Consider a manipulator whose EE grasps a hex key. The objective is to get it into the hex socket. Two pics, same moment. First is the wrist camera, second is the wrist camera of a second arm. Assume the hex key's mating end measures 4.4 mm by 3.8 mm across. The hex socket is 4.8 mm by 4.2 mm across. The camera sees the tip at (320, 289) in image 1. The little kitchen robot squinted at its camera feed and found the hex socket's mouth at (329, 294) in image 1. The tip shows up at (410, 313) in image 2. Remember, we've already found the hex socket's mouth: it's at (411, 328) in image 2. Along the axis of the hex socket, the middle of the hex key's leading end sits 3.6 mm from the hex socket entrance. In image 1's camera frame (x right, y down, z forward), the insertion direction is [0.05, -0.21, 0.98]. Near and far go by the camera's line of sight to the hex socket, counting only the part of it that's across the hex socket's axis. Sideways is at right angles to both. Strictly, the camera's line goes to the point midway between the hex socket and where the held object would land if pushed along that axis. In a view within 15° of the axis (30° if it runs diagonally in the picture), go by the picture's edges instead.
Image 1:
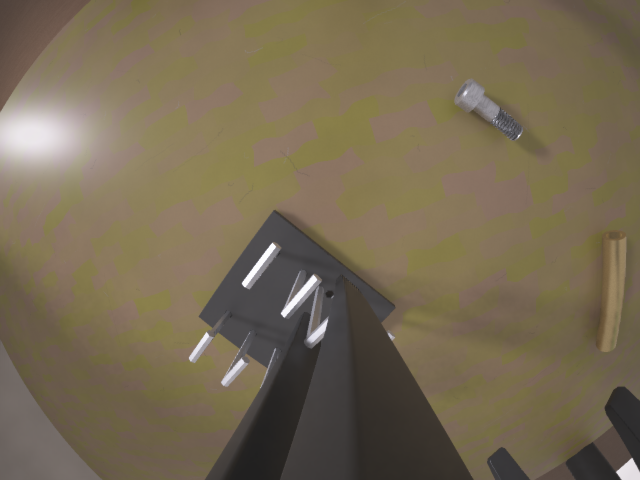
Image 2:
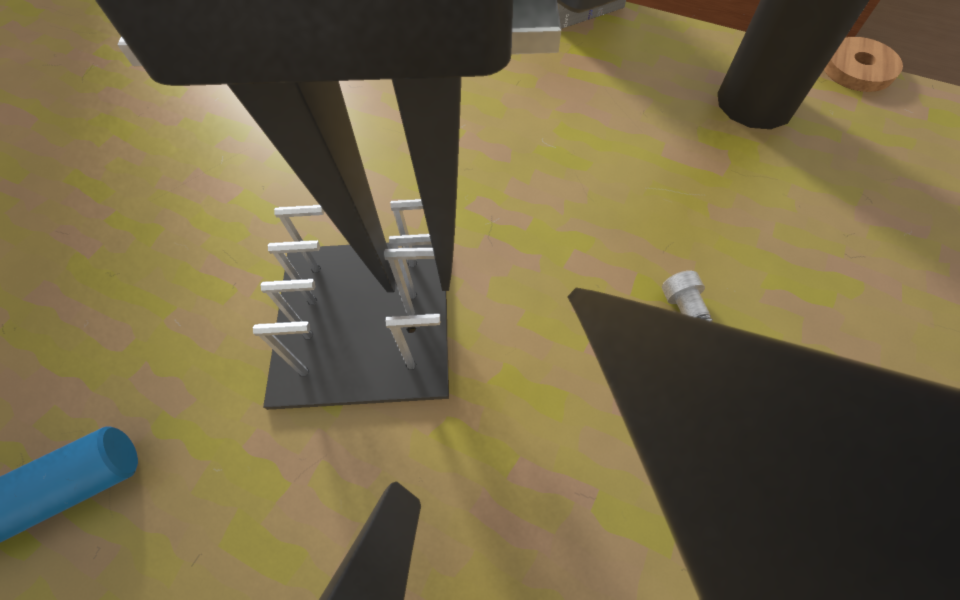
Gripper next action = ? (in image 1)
Twist the hex key 2.3° anticlockwise, as seen from its rear end. Shift the hex key 0.0056 m to the right and 0.0038 m further from the camera. Then slide it straight in.
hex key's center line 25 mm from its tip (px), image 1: (316, 308)
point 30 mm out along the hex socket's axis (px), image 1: (327, 318)
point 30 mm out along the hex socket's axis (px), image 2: (401, 300)
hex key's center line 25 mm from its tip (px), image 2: (402, 288)
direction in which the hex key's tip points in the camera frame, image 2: [0.02, 0.47, 0.88]
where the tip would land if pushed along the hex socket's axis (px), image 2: (411, 316)
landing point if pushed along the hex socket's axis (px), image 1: (320, 287)
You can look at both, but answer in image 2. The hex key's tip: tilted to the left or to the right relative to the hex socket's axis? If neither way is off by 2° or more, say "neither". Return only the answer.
neither
